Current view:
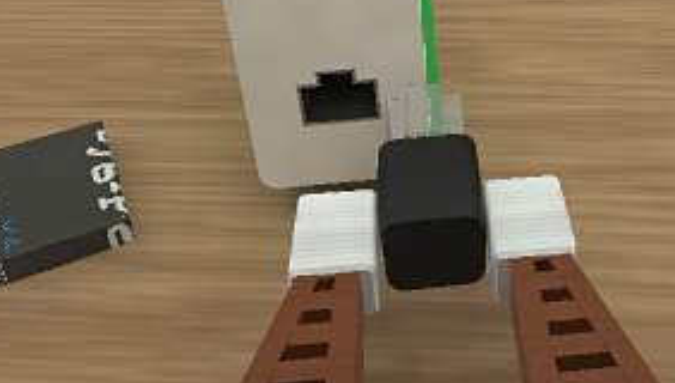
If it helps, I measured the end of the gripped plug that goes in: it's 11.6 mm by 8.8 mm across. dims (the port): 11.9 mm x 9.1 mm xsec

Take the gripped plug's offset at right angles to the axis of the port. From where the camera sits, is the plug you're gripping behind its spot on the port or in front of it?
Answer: In front
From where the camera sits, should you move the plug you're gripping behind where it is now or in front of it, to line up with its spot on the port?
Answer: Behind
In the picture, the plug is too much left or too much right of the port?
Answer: Too much right
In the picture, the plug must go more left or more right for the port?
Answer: More left
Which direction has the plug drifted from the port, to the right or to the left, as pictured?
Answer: It has drifted to the right.
